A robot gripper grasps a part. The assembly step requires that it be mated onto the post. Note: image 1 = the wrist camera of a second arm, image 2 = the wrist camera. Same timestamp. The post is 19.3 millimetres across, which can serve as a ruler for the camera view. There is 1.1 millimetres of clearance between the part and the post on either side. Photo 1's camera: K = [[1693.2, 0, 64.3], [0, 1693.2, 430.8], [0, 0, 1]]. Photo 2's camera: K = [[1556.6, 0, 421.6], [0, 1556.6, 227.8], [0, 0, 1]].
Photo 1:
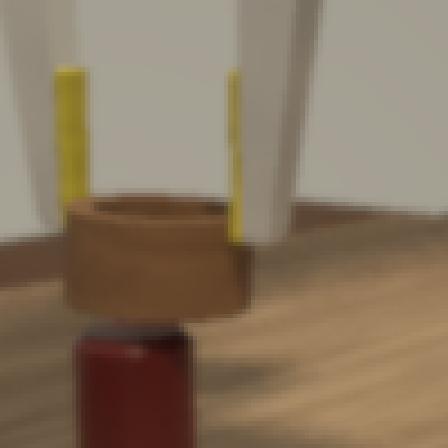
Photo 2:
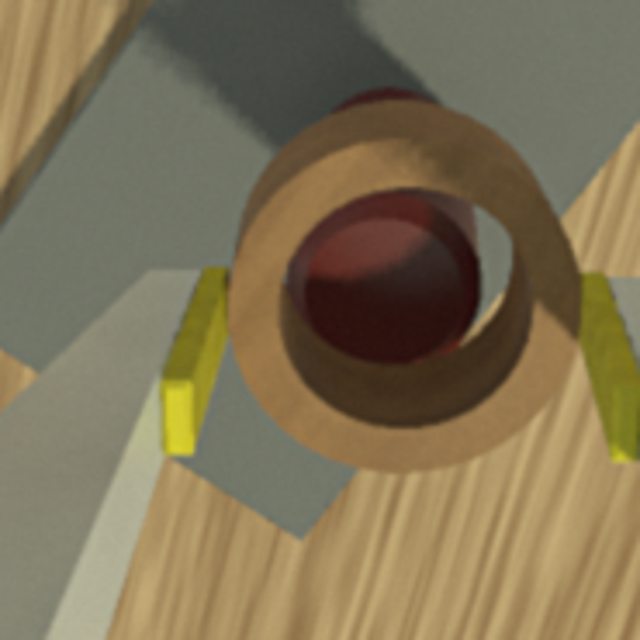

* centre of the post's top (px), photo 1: (132, 328)
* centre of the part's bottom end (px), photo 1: (156, 302)
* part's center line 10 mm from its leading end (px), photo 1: (159, 239)
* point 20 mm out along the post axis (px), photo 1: (127, 201)
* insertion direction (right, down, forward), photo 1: [0.05, 0.96, 0.27]
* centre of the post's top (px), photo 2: (383, 294)
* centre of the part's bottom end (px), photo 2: (397, 257)
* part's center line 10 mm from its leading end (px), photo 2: (403, 292)
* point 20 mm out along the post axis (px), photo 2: (379, 379)
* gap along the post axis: 3.4 mm
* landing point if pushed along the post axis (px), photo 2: (397, 245)
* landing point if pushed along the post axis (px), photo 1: (157, 323)
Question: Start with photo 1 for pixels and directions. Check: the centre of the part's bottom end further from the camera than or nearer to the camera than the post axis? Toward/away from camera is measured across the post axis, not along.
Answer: further
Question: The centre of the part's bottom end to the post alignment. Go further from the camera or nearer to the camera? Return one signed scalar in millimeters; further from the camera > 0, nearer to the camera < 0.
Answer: -3.4
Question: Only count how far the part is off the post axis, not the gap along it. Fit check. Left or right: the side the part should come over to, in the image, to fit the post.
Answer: Left
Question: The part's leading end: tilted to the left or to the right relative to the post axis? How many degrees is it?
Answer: left, 4.1°
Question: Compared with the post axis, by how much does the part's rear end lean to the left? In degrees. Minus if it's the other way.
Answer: -4.1
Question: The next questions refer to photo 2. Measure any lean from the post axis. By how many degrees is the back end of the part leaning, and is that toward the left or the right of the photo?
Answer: 3.6°, toward the right.
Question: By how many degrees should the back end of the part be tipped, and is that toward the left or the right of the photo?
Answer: 3.6°, toward the left.
